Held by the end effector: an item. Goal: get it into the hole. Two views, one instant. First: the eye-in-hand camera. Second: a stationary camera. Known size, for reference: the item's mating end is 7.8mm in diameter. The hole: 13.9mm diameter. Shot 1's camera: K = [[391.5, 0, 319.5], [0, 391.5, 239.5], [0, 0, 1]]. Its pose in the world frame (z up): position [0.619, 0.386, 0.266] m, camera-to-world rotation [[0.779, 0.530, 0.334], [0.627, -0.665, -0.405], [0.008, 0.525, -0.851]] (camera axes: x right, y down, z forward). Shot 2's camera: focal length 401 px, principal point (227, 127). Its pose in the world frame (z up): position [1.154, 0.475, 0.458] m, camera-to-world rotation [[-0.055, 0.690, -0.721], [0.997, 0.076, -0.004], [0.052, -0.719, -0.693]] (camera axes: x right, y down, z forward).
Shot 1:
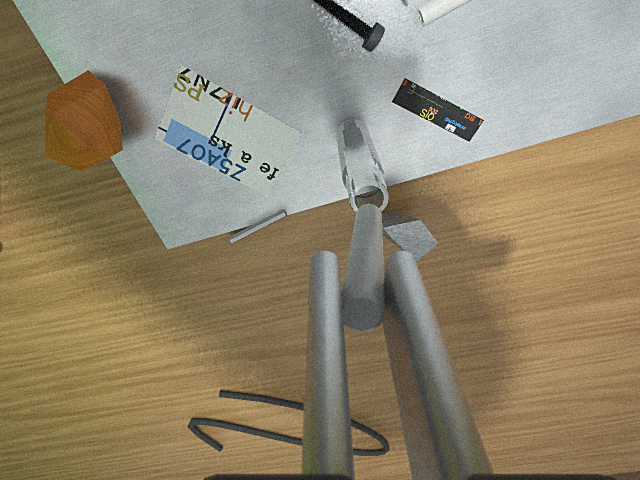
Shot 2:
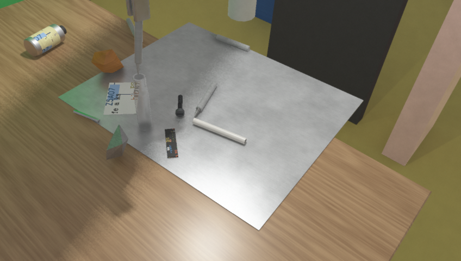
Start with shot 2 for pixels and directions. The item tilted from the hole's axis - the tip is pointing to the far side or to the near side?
near side
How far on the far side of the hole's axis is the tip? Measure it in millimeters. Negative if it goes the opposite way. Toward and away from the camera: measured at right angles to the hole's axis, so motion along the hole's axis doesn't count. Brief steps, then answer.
Shot 2: tip at (138, 75), hole at (139, 76)
Shot 1: tip at (369, 203), hole at (369, 199)
Let g be the gap along the axis, d the offset away from shot 2's camera, and s the offset to the right in shot 2
s ≈ -0.8 mm
In shot 2 it looks 2.5 mm out along the axis: 0.8 g + 0.59 d = 2.5
In shot 1 it looks 2.2 mm out along the axis: 0.45 g - 0.57 d - 0.69 s = 2.2
Solving: g = 3.3 mm, d = -0.3 mm
=> -0.3
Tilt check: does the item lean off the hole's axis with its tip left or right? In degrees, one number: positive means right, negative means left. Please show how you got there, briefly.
Tip at (138, 75)
50 mm back along its center line: (138, 41)
If it were straight, that would be at (134, 45)
The difference has a component of 4.5 px right
At about 0.74 px/mm, that's 4.5 / 0.74 = 6.1 mm
Its back end leans asin(6.1 / 50) = 7° that way, so its tip points left
=> -7
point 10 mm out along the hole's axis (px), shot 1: (371, 208)
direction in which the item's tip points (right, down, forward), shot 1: [0.14, -0.35, 0.93]
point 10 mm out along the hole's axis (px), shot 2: (138, 71)
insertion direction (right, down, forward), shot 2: [-0.05, 0.72, 0.69]
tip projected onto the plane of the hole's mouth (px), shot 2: (138, 77)
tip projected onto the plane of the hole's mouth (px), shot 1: (368, 200)
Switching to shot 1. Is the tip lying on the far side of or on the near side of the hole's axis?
far side
